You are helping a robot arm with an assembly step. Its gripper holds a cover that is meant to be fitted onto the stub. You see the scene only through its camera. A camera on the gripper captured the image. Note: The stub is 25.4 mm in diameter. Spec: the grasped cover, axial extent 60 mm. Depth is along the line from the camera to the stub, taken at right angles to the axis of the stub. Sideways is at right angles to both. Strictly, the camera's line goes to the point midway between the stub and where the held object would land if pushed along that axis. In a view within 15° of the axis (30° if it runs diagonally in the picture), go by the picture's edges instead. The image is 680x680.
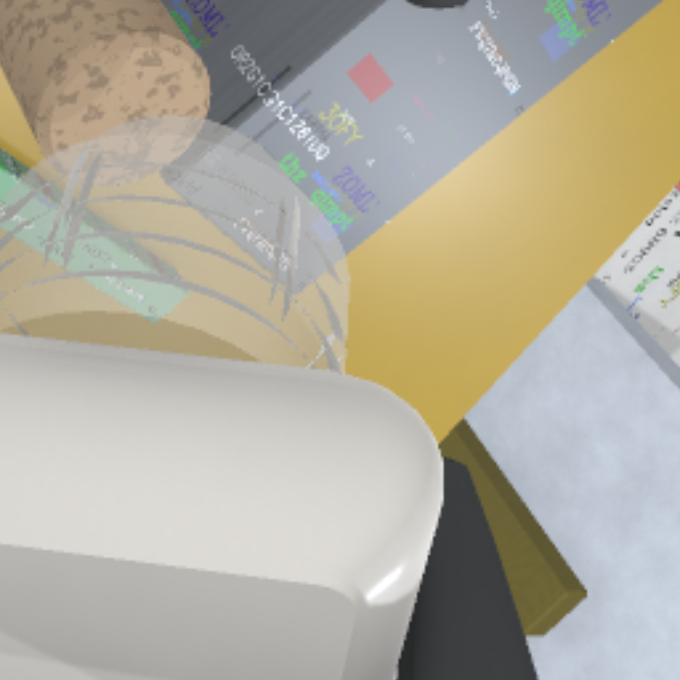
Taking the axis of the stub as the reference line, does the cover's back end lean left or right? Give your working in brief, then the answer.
Leading end at (182, 210)
50 mm back along its center line: (108, 548)
If it were straight, that would be at (369, 528)
The difference has a component of 231.0 px left
At about 10.42 px/mm, that's 231.0 / 10.42 = 22.2 mm
Its back end leans asin(22.2 / 50) = 26° that way, so its leading end points right
Answer: Left

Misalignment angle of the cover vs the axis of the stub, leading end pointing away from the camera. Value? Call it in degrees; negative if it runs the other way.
13

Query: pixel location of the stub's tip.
(128, 118)

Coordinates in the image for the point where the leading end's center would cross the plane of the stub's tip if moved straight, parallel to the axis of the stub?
(128, 119)

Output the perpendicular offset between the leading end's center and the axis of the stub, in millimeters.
0.0
